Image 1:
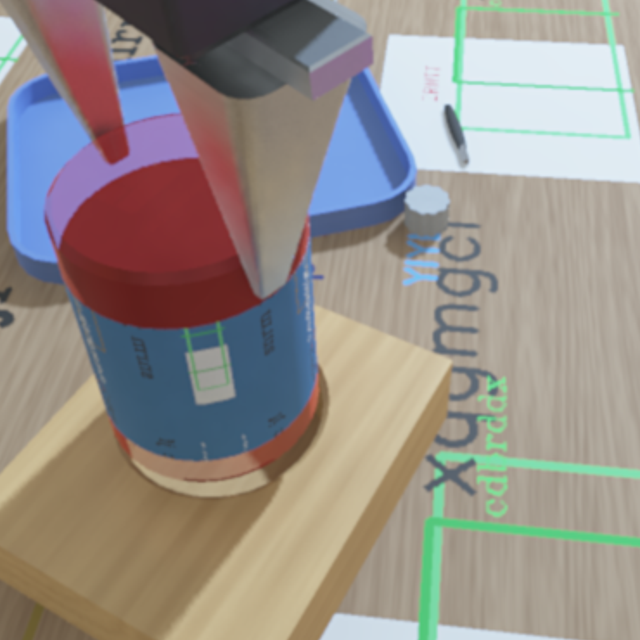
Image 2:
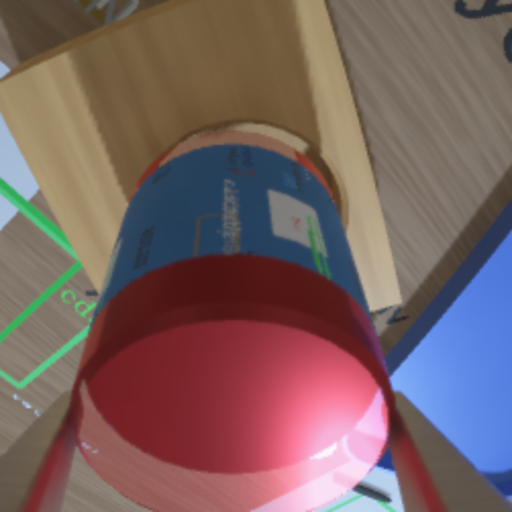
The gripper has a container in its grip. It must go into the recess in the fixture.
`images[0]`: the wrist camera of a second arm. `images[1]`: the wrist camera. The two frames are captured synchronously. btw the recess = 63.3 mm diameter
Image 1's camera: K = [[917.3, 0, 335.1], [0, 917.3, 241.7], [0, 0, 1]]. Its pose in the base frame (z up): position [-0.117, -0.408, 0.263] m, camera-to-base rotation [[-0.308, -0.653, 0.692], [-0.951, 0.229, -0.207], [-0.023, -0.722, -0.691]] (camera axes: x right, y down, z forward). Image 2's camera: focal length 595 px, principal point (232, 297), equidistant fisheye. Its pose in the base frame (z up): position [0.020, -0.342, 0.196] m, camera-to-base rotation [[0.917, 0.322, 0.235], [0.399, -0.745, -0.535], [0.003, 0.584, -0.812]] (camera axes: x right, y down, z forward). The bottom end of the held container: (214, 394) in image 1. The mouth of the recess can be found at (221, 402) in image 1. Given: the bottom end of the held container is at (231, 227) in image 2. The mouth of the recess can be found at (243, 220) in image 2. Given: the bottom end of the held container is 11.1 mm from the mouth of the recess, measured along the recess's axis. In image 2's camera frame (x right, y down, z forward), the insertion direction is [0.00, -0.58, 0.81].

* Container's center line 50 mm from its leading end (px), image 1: (193, 278)
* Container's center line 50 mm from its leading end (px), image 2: (232, 335)
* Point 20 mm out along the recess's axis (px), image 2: (244, 253)
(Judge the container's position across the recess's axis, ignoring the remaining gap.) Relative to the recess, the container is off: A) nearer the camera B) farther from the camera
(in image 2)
A
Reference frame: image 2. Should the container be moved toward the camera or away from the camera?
away from the camera
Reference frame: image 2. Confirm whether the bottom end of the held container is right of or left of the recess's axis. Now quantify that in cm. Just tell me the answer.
Left, 0.4 cm
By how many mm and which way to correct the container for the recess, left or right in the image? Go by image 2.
4 mm right
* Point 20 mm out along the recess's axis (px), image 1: (214, 362)
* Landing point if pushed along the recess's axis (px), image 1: (219, 416)
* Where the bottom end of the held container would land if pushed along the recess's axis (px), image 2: (231, 210)
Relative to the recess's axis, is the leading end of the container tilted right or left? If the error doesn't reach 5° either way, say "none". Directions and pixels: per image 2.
none
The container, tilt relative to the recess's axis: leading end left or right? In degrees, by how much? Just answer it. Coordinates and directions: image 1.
0°
